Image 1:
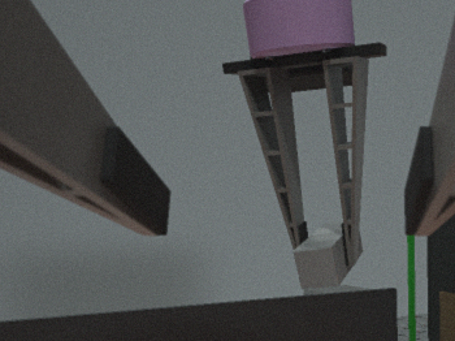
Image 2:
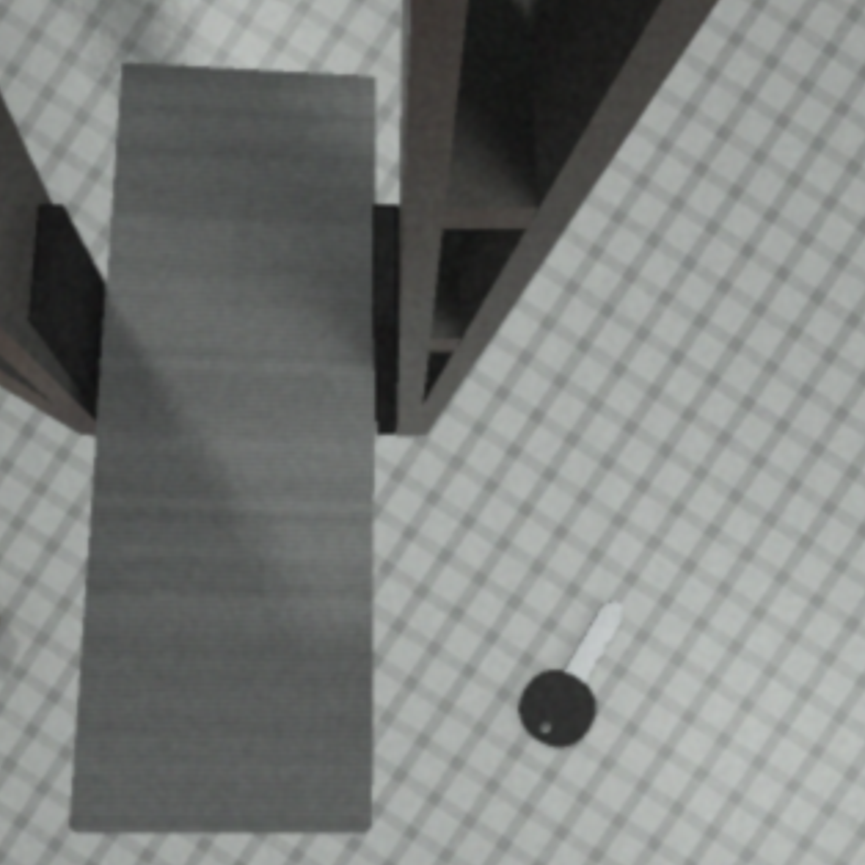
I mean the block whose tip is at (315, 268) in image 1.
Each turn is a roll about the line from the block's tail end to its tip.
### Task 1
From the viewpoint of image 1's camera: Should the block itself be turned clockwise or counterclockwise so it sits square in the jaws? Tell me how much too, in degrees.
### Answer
Clockwise, 5°
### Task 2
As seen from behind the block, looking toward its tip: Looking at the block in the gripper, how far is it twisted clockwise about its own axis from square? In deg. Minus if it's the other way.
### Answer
5
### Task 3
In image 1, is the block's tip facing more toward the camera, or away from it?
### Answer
Toward
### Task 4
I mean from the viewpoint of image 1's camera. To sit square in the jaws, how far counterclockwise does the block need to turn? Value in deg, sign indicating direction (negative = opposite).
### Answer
-5
